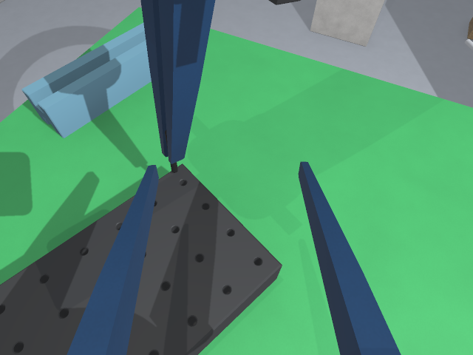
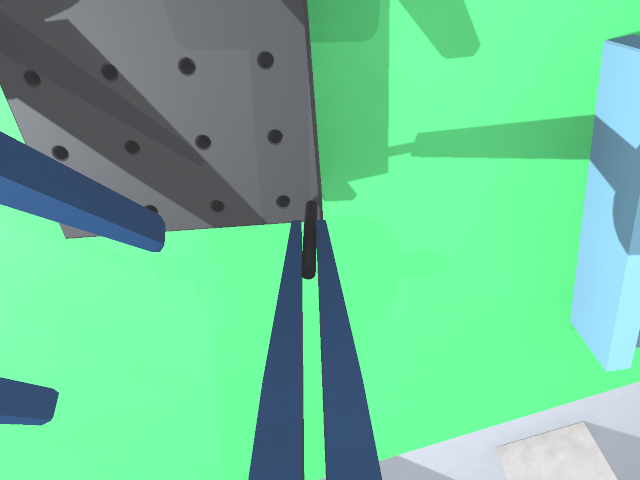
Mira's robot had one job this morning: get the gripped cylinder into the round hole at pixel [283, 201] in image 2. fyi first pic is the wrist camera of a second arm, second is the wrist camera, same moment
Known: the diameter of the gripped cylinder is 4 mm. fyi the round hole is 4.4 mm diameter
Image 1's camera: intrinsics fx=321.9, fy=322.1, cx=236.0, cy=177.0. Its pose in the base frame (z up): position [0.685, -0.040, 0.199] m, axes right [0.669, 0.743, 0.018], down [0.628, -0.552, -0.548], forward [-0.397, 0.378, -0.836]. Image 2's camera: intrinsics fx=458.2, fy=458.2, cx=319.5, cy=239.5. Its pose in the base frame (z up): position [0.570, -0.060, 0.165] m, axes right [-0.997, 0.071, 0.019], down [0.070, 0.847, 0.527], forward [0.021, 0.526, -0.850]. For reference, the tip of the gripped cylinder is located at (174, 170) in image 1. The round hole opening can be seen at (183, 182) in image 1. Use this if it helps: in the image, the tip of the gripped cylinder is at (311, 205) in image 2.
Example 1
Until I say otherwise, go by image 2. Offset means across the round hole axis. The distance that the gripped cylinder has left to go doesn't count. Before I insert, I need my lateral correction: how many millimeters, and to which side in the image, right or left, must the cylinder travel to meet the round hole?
9.2 mm, left

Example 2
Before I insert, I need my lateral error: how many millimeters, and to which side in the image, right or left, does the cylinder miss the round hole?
9.2 mm, right

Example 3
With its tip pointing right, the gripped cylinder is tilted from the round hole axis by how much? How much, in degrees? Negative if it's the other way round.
1

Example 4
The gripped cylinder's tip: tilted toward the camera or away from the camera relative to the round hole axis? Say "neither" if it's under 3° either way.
neither

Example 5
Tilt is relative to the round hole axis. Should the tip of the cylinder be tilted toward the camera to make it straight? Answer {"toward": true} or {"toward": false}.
{"toward": false}
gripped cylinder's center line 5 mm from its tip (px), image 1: (173, 165)
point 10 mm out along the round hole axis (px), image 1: (181, 173)
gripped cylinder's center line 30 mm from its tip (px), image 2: (308, 259)
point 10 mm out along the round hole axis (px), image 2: (282, 216)
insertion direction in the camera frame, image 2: [-0.02, -0.53, 0.85]
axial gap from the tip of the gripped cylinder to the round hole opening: 0.0026 m
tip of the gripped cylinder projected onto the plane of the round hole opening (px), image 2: (311, 201)
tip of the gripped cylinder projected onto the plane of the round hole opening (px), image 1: (175, 172)

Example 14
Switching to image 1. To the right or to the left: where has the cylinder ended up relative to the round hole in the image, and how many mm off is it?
To the left, 3.3 mm

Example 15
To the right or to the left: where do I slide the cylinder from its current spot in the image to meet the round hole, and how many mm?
To the right, 3.3 mm
